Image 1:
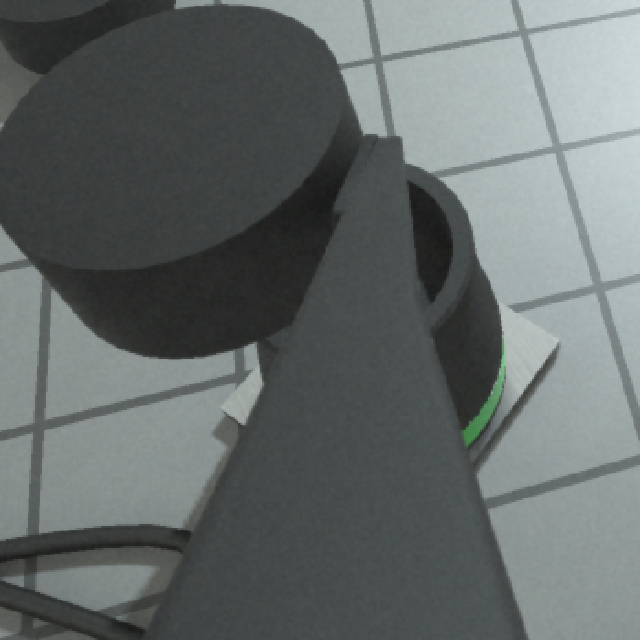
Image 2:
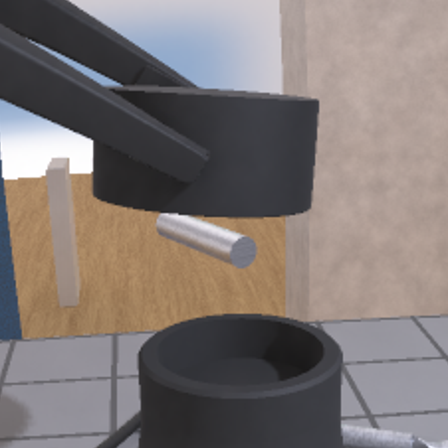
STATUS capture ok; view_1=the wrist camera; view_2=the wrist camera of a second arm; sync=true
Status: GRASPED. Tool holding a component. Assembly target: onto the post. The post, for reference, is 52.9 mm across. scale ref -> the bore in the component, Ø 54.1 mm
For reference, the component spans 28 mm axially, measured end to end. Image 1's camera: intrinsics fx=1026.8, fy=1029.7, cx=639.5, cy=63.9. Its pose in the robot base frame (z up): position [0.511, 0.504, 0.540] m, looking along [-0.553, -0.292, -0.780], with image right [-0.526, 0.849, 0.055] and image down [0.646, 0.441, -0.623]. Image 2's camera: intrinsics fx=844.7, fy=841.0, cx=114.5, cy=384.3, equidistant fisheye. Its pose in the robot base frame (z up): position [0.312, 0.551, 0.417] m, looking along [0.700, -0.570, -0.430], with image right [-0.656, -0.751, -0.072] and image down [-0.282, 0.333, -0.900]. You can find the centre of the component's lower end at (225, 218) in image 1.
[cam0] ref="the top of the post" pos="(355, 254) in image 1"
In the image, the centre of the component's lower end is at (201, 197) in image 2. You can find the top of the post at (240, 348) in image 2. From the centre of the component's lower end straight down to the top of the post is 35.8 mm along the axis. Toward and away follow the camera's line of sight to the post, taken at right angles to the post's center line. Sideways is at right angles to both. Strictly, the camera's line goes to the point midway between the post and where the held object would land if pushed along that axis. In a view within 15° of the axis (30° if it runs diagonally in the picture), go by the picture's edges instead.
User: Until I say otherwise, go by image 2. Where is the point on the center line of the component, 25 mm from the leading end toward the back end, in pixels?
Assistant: (206, 103)
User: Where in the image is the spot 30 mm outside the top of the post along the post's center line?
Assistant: (237, 236)
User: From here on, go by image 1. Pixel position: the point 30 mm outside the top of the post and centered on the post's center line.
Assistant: (331, 182)
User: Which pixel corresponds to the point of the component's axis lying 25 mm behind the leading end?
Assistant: (177, 134)
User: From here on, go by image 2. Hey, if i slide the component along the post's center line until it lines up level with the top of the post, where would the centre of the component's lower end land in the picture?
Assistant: (206, 323)
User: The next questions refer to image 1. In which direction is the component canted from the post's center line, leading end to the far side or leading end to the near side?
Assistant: near side
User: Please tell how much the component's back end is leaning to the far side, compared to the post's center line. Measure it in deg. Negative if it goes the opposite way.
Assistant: 7
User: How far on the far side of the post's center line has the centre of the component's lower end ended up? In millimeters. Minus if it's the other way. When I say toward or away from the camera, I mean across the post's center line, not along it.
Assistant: -2.3
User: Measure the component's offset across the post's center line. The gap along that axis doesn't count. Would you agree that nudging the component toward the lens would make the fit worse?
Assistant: Yes
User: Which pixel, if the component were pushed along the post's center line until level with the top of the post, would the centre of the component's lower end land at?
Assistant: (268, 302)
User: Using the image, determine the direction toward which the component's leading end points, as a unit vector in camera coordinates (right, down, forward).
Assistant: [0.04, 0.68, 0.73]
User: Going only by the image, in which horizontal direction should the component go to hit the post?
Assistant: Rightward
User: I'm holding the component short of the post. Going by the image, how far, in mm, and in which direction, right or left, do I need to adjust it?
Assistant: 20.2 mm, right
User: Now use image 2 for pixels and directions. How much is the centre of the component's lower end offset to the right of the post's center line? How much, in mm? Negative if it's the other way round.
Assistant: -8.8
